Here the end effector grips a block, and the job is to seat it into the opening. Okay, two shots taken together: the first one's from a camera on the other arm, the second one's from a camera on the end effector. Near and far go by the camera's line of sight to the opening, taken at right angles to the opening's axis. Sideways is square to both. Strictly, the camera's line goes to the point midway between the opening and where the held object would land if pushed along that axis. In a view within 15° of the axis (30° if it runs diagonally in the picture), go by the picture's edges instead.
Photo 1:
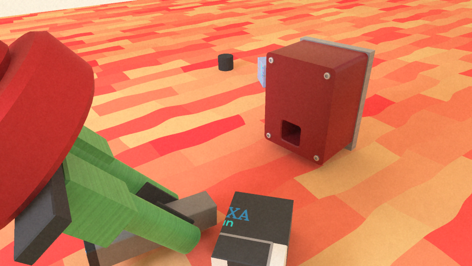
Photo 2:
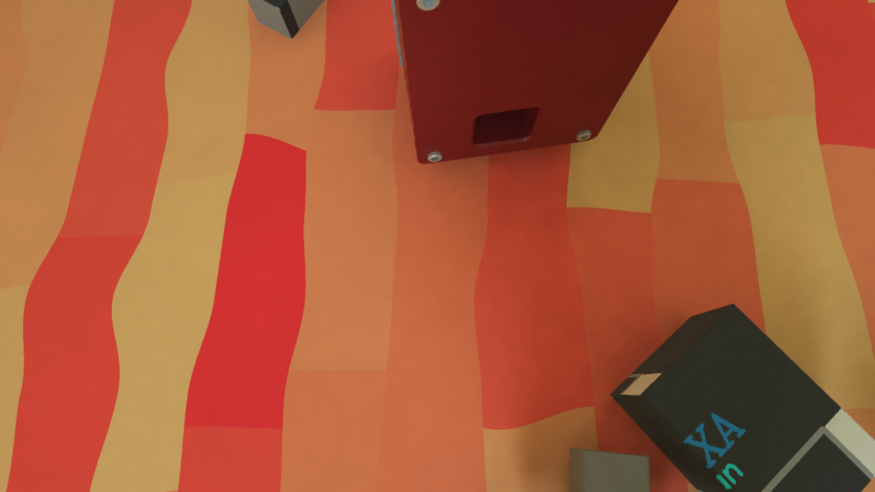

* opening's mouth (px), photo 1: (290, 133)
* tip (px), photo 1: (211, 207)
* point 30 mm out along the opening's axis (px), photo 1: (264, 148)
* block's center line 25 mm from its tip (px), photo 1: (172, 221)
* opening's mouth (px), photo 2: (505, 128)
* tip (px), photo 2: (606, 451)
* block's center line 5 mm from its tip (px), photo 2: (607, 472)
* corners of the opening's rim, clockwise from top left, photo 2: (476, 117), (541, 107), (530, 139), (473, 147)
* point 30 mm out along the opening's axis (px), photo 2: (525, 224)
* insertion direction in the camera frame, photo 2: [-0.15, -0.95, 0.28]
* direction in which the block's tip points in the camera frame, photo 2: [0.09, -0.93, 0.34]
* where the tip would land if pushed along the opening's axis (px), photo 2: (535, 137)
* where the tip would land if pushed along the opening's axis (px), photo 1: (300, 147)

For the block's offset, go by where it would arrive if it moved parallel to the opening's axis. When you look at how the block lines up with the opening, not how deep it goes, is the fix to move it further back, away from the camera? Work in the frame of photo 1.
Yes

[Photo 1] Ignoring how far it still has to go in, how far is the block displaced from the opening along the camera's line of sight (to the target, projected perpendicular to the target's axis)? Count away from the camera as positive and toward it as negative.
-0.7 mm

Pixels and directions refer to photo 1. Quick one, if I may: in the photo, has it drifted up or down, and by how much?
Down, 13.6 mm

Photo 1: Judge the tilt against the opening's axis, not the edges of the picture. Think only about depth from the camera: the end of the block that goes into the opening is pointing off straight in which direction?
Toward the camera

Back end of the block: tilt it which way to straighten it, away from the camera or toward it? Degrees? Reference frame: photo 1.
Toward the camera, 6°

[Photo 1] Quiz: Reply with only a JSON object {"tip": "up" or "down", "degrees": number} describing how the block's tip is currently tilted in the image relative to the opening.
{"tip": "down", "degrees": 13}

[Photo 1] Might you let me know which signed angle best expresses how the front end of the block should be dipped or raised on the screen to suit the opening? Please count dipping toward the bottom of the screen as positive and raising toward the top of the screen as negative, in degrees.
-13°

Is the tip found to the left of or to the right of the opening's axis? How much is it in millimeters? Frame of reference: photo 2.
right, 8.2 mm

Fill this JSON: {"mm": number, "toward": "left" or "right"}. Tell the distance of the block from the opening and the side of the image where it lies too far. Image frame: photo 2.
{"mm": 8.2, "toward": "right"}
